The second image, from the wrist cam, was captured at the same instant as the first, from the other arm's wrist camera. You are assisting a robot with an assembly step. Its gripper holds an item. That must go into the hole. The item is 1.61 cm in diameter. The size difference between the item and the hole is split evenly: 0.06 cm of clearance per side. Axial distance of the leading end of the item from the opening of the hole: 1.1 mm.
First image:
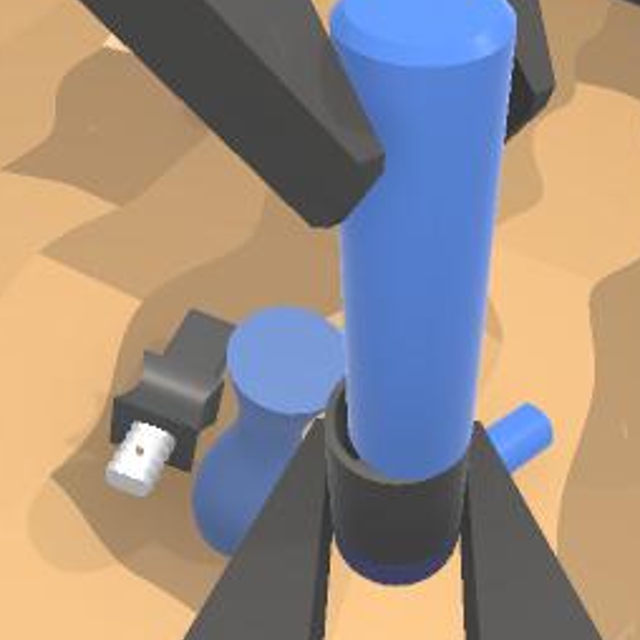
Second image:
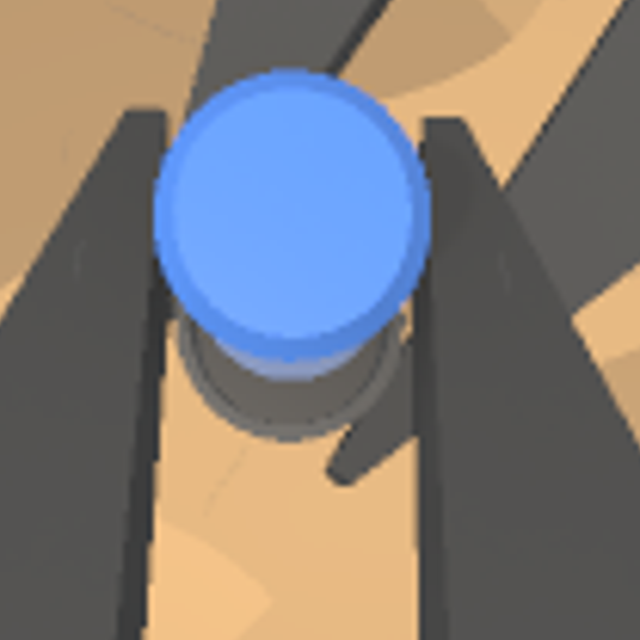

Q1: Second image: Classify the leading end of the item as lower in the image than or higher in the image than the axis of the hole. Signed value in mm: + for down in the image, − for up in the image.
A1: -3.0
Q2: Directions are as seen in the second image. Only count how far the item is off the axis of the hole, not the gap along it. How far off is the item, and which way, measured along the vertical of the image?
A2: 3.0 mm toward the top
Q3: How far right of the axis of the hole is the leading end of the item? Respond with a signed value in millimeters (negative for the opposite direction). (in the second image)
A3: 0.1
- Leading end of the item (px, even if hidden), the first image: (410, 427)
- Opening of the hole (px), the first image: (397, 416)
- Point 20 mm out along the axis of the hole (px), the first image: (399, 316)
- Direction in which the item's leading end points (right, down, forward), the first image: [-0.01, 0.79, 0.61]
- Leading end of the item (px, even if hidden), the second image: (290, 278)
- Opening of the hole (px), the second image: (289, 316)
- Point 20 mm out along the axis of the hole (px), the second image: (289, 304)
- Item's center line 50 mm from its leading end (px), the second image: (292, 228)
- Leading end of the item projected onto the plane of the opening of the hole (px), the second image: (290, 279)
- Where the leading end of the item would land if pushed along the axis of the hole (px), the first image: (410, 432)
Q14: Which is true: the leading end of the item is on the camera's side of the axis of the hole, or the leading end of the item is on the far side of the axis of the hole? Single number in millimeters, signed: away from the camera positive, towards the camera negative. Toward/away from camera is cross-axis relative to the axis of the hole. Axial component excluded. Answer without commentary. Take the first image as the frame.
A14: -2.5
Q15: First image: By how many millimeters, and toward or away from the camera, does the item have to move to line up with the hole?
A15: 2.5 mm away from the camera.
